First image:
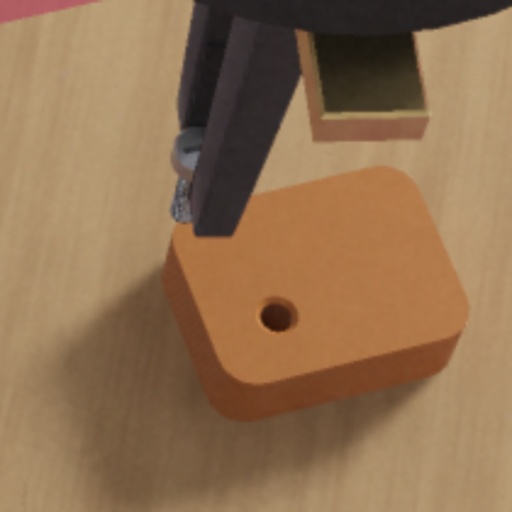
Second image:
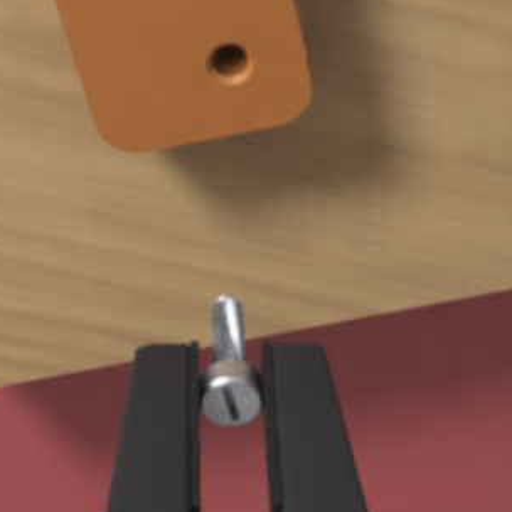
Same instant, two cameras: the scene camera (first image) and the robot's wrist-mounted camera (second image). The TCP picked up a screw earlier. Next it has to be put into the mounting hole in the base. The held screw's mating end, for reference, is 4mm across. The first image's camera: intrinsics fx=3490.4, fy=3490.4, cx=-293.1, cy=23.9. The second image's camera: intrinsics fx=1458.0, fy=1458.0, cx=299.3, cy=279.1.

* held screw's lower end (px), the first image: [183, 212]
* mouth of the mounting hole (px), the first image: [277, 315]
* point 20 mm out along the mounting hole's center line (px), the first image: [298, 251]
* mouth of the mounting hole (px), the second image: [230, 63]
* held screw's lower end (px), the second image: [227, 307]
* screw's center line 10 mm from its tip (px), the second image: [229, 358]
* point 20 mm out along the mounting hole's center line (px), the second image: [234, 139]
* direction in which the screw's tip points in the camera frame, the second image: [-0.06, -0.60, 0.80]
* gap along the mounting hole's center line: 31 mm
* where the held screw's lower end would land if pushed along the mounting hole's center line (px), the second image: [221, 177]
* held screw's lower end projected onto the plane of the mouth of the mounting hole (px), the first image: [155, 313]
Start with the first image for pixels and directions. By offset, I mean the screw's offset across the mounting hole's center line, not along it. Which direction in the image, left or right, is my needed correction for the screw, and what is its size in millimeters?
Right, 17 mm
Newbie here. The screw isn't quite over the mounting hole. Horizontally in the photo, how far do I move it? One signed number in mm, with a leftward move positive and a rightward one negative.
-17 mm
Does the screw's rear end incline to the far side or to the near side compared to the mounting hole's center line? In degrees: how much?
0 degrees
